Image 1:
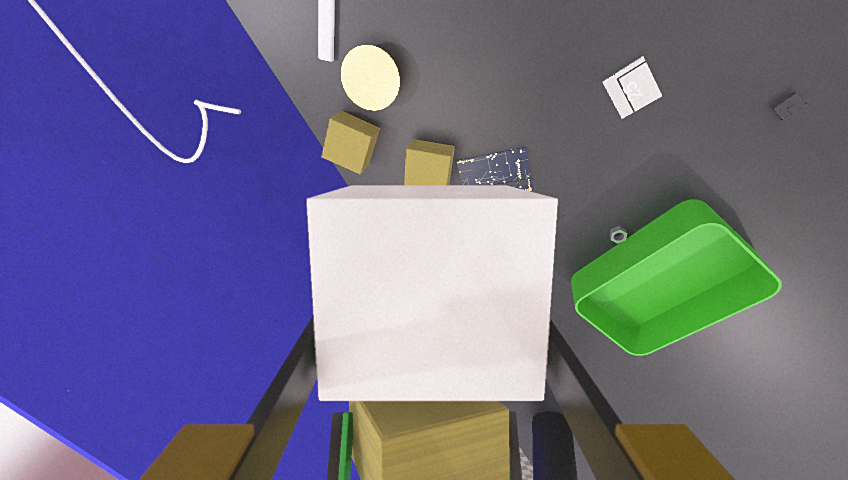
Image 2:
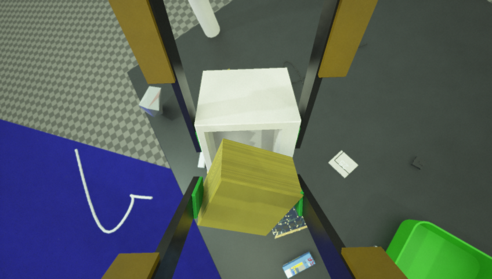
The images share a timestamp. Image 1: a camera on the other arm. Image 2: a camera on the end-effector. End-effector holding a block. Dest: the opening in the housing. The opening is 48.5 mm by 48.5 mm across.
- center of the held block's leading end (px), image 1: (421,393)
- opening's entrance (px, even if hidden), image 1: (421,350)
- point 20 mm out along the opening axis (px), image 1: (421,396)
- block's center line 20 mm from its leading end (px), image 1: (422,442)
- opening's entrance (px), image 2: (244,154)
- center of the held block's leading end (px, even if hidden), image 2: (245,170)
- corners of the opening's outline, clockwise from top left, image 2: (207,133), (279,131), (274,170), (216,172)
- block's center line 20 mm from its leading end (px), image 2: (246,195)
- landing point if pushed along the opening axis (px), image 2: (244,151)
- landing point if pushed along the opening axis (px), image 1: (421,354)
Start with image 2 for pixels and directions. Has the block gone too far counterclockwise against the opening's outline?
No
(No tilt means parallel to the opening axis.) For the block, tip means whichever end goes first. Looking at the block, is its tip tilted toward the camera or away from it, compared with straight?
away
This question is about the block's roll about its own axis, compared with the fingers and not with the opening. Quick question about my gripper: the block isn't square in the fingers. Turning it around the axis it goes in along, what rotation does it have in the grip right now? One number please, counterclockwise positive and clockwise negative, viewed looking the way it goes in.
-22°
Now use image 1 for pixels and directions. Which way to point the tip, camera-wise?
Toward the camera.
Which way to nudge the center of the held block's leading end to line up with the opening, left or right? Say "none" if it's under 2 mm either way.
none
